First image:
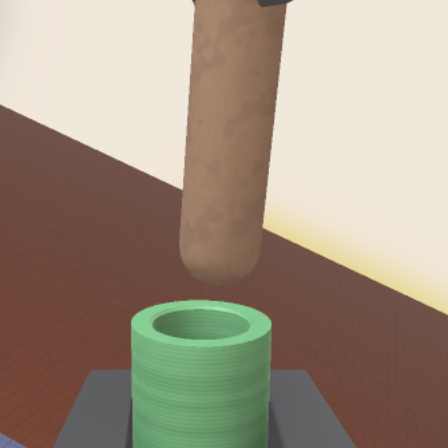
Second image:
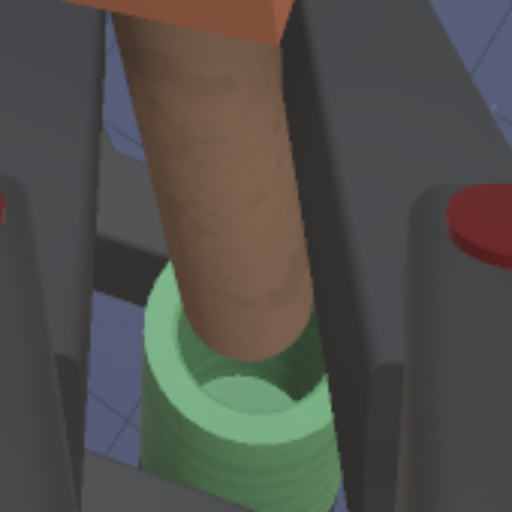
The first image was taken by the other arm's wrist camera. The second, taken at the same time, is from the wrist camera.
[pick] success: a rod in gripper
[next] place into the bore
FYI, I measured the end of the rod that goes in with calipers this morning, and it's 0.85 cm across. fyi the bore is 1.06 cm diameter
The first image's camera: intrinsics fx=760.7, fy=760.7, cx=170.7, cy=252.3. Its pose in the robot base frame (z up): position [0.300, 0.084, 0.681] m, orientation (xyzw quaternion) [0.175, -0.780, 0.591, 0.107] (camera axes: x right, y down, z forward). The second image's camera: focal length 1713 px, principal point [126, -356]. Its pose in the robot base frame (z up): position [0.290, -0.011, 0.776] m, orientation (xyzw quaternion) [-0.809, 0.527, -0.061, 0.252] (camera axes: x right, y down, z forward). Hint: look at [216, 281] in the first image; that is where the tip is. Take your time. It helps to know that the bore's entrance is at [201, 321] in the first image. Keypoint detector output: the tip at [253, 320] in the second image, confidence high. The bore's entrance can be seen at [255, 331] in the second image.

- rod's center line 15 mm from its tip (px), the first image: [228, 145]
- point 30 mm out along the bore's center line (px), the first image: [204, 34]
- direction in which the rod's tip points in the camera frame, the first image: [-0.06, 0.92, 0.38]
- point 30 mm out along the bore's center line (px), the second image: [288, 74]
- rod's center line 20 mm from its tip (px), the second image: [221, 156]
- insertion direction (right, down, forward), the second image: [-0.01, 0.75, 0.66]
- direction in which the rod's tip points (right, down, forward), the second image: [0.14, 0.74, 0.66]
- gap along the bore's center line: 4.5 mm
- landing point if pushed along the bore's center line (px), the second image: [249, 353]
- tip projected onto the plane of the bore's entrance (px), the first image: [215, 321]

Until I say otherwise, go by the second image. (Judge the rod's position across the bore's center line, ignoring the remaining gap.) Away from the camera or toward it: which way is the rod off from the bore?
toward

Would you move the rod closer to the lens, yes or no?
No

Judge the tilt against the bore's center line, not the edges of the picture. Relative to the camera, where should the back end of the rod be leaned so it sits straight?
Away from the camera

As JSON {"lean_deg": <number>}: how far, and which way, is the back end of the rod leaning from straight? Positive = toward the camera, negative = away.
{"lean_deg": 2}

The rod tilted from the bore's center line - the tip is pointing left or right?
right

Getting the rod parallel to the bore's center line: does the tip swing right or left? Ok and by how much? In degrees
8° left

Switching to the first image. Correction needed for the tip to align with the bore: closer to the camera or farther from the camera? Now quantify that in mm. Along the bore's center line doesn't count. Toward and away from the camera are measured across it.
0.1 mm closer

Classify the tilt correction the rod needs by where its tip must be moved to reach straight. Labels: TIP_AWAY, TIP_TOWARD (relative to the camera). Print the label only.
TIP_TOWARD

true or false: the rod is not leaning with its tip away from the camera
false

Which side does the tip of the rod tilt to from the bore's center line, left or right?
left

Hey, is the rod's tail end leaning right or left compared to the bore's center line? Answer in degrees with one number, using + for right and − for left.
4
